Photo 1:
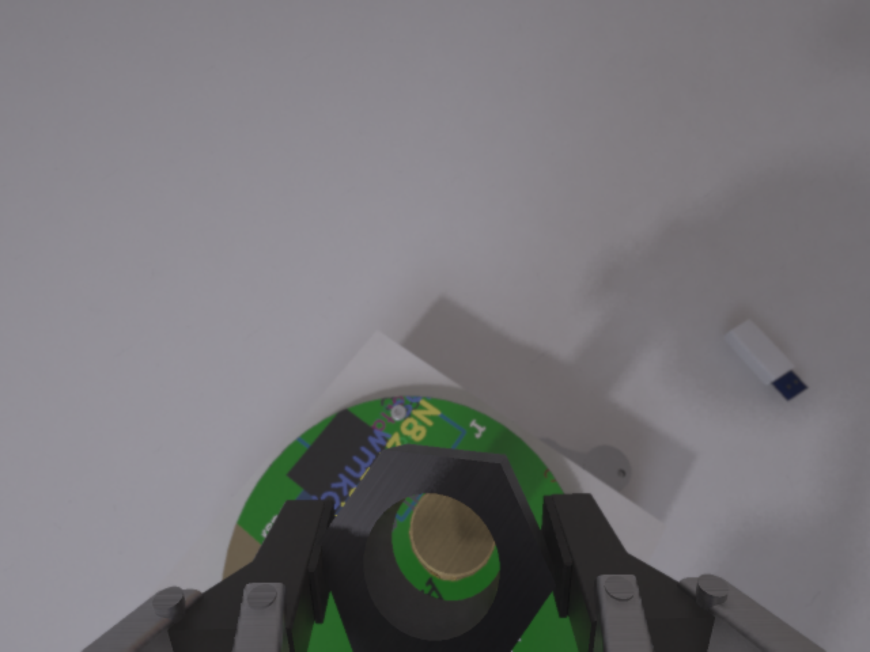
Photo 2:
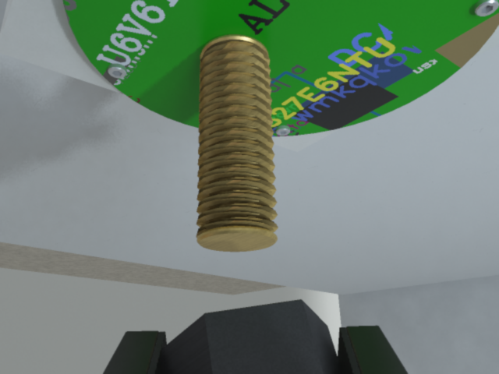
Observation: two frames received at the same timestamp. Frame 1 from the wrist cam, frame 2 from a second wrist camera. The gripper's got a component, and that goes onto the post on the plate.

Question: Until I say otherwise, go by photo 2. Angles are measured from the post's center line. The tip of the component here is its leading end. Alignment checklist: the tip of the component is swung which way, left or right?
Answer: left

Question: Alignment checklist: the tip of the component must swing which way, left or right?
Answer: right

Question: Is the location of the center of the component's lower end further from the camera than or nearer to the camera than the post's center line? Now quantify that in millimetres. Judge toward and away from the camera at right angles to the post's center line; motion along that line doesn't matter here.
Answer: Nearer, 4.5 mm

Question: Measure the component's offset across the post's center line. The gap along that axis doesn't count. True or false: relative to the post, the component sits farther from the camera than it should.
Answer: False

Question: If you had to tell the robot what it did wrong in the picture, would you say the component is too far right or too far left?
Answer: I'd say it's too far right.

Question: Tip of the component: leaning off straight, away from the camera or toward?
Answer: Away

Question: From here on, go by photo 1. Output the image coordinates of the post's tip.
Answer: (453, 528)

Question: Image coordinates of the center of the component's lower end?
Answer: (447, 539)

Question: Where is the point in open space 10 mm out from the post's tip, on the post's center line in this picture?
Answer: (454, 524)

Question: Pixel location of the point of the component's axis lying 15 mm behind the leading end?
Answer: (435, 557)

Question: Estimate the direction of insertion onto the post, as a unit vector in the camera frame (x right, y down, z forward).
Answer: [0.01, 0.44, 0.90]

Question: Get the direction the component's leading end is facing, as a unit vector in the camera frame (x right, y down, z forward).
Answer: [0.18, 0.16, 0.97]

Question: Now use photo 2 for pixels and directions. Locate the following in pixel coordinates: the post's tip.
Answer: (237, 243)

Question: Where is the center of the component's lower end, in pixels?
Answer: (245, 337)

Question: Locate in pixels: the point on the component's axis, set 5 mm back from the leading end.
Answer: (249, 357)

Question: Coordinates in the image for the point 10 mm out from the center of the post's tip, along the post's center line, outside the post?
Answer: (237, 278)

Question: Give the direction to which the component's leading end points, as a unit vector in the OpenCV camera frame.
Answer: [-0.19, -0.77, 0.61]

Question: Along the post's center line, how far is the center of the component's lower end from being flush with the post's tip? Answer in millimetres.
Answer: 25.8 mm

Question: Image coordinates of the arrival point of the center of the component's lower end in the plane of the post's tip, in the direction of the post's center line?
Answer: (243, 239)

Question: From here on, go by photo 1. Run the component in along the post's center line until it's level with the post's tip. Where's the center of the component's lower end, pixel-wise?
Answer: (446, 547)

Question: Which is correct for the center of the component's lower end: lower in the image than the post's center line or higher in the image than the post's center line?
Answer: Lower

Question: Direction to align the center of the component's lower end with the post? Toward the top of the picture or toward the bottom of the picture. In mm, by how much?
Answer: Up, 4.5 mm

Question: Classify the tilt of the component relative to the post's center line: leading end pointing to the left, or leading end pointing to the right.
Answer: Right

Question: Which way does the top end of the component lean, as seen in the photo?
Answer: Left
